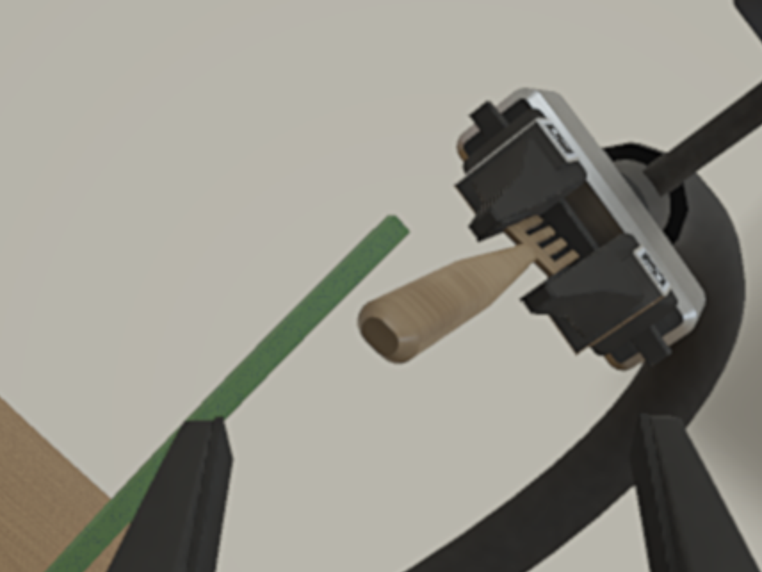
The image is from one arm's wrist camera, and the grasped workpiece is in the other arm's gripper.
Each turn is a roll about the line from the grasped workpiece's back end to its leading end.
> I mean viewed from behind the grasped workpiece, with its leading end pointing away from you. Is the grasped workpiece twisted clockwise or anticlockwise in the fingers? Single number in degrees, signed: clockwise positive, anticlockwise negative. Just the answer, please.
10
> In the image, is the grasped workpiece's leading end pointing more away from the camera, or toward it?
toward
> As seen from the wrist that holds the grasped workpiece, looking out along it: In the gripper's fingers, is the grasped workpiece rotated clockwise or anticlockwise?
clockwise
